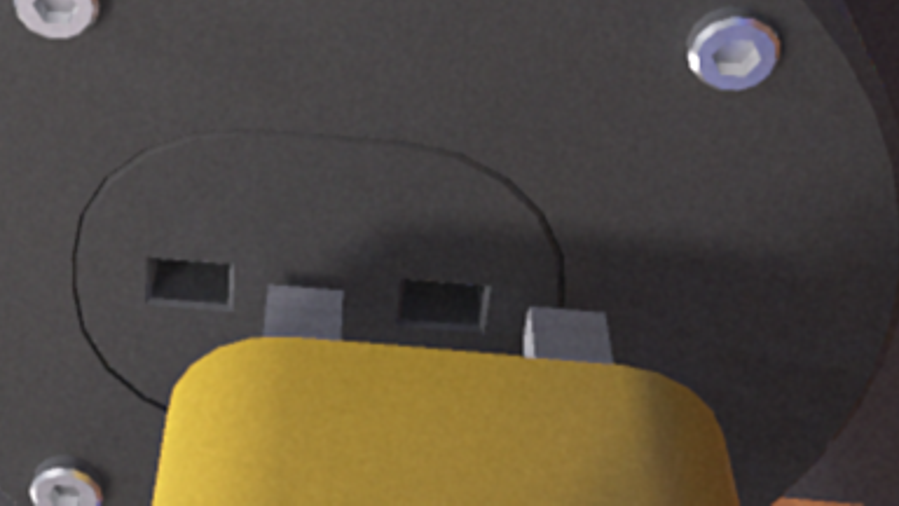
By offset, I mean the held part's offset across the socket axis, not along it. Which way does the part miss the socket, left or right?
right
